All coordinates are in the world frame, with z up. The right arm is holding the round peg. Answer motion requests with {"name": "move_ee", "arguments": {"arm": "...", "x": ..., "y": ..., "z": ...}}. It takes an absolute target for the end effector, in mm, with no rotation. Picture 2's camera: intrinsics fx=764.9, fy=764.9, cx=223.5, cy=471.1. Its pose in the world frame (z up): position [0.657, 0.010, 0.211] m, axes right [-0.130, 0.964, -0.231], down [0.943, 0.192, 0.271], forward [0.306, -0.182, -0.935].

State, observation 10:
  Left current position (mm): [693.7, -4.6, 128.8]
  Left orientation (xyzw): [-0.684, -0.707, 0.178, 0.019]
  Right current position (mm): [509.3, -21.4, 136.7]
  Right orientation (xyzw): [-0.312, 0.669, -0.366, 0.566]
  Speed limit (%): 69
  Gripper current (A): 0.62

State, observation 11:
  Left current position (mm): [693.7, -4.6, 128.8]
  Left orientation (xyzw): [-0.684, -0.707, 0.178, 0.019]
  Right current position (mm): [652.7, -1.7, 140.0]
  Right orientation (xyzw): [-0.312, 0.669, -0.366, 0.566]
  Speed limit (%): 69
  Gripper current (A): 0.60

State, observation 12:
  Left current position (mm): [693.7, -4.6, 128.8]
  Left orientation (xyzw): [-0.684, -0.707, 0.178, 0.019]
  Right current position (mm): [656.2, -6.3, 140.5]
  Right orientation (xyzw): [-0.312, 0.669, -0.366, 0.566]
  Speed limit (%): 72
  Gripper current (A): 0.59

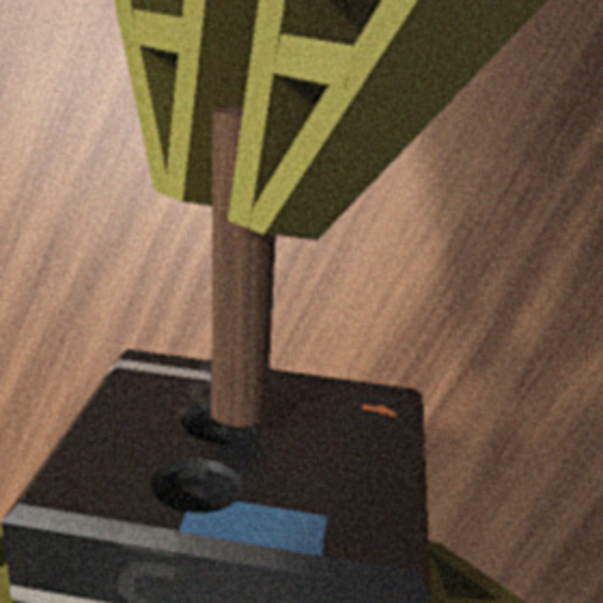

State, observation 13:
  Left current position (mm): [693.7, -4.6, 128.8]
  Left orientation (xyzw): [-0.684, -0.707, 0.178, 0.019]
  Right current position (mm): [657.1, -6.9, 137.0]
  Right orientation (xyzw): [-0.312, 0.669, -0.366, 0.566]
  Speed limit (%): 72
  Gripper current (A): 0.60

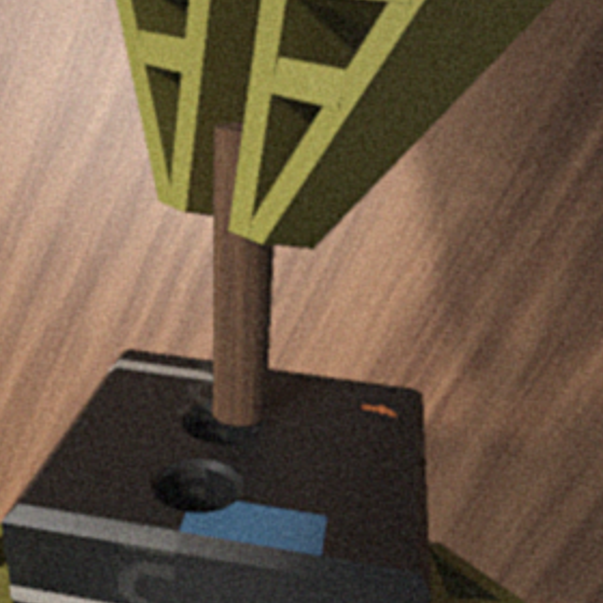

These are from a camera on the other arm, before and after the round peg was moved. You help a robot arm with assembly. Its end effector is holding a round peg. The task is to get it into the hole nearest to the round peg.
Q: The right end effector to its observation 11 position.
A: {"name": "move_ee", "arguments": {"arm": "right", "x": 652.7, "y": -1.7, "z": 140.0}}

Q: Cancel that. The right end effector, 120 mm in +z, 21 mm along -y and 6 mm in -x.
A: {"name": "move_ee", "arguments": {"arm": "right", "x": 651.1, "y": -27.9, "z": 257.0}}

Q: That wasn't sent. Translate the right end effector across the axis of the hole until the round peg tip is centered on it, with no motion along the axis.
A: {"name": "move_ee", "arguments": {"arm": "right", "x": 657.7, "y": -8.3, "z": 139.0}}
